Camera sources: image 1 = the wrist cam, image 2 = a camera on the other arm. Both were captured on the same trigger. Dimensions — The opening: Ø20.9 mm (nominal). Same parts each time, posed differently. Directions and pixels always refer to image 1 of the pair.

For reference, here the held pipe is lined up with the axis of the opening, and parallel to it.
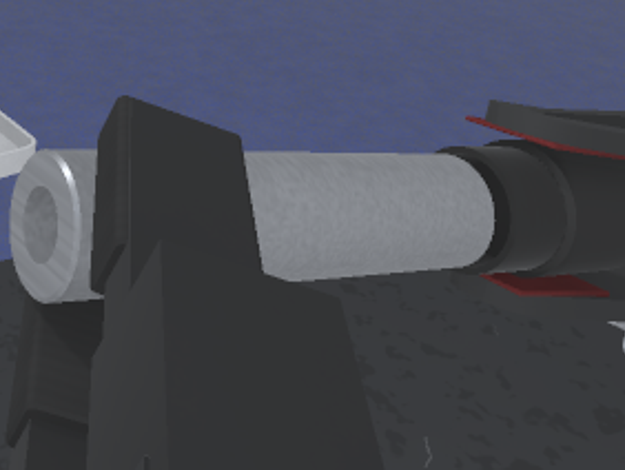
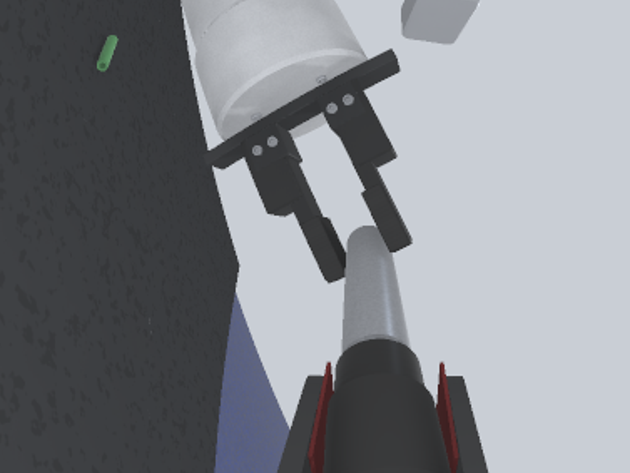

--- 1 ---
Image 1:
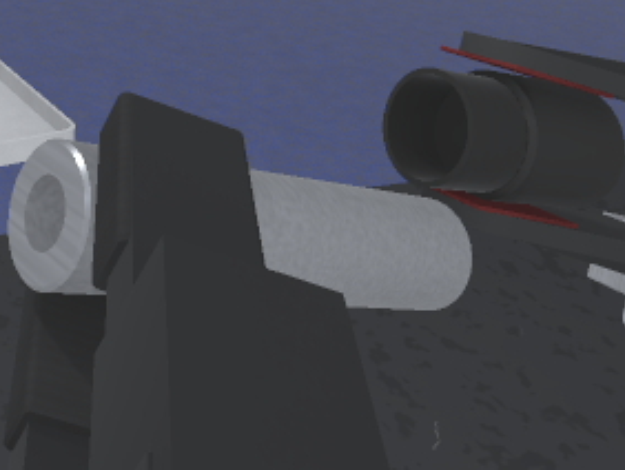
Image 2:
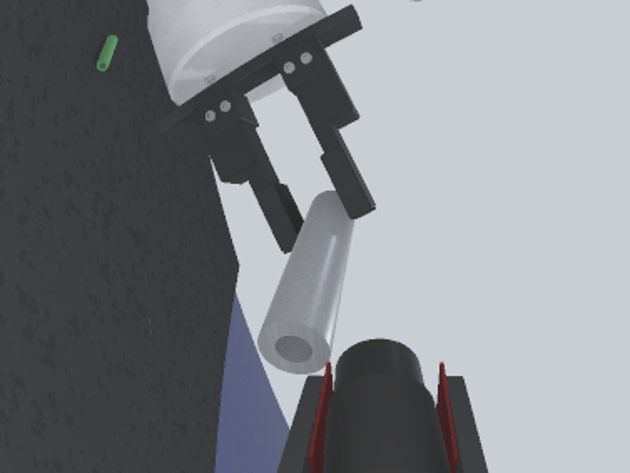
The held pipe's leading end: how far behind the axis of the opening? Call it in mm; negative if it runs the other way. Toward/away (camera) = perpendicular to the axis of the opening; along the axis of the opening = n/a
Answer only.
-1.2

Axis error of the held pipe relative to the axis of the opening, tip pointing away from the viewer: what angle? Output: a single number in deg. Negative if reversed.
8

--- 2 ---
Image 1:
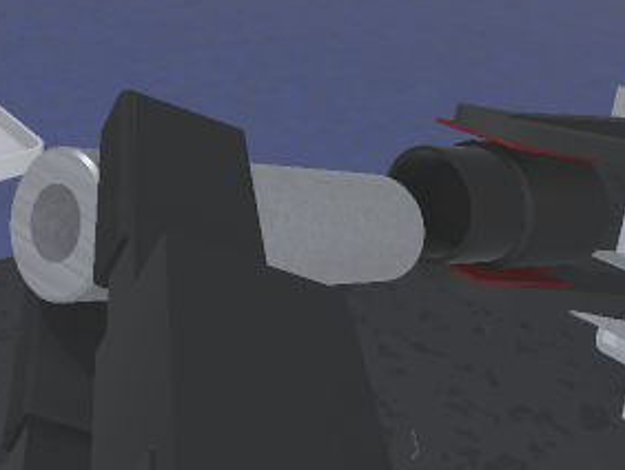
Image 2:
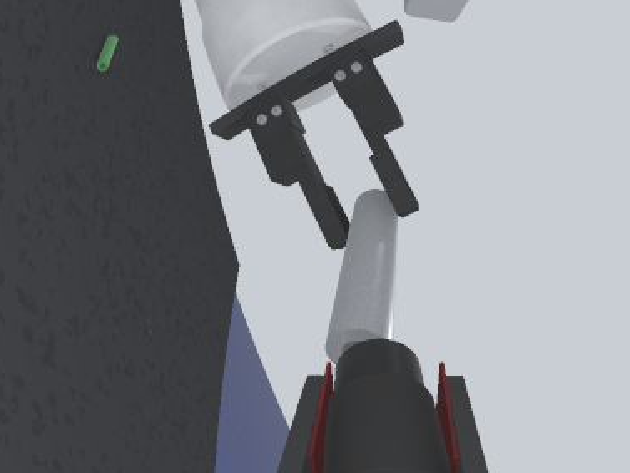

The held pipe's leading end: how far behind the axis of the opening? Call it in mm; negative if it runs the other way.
3.5

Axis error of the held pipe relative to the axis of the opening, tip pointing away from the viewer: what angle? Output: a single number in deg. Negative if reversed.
14

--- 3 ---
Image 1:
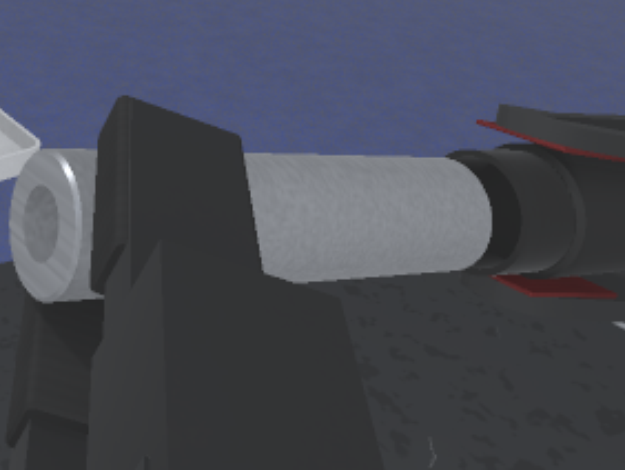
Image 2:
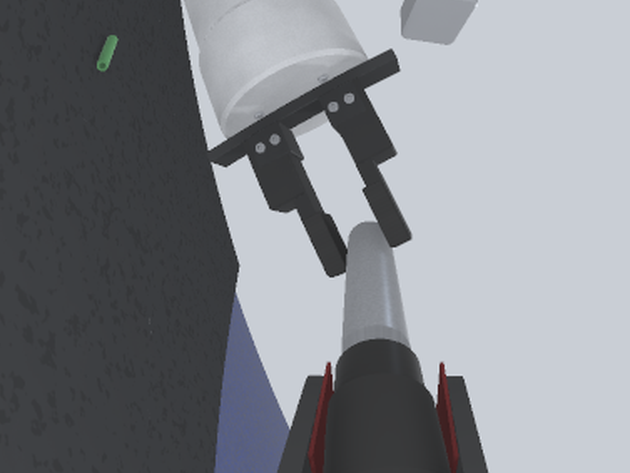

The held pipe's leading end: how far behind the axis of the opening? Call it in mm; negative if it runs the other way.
-0.1

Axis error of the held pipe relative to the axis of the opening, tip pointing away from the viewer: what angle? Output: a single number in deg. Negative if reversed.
0
